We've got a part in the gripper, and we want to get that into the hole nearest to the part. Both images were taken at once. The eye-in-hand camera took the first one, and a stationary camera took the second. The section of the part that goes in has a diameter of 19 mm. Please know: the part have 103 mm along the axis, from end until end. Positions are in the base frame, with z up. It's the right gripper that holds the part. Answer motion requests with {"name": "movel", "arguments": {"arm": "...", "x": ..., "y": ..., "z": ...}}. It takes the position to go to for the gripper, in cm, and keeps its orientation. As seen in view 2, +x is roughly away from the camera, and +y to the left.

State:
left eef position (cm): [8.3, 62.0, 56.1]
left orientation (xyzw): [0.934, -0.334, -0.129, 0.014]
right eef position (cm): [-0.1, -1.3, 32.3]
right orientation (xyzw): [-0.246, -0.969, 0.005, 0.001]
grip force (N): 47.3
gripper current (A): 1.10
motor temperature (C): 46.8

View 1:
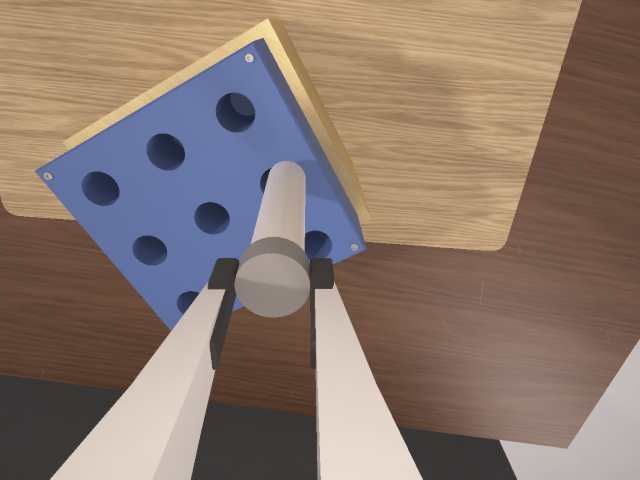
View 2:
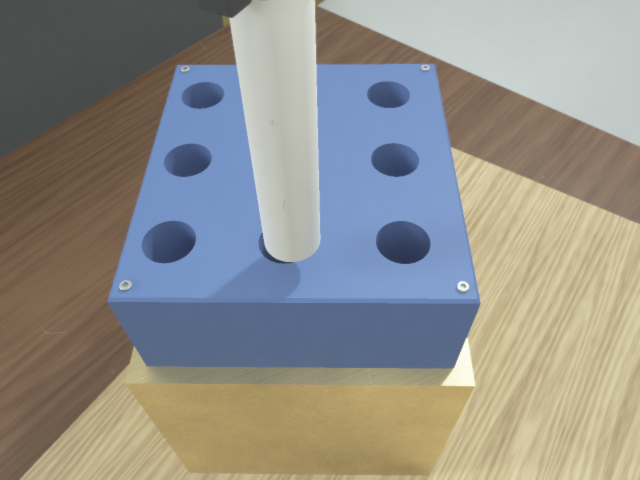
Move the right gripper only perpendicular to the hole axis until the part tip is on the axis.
{"name": "movel", "arguments": {"arm": "right", "x": 0.7, "y": -0.9, "z": 32.3}}

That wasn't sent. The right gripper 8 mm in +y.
{"name": "movel", "arguments": {"arm": "right", "x": -0.1, "y": -0.5, "z": 32.3}}
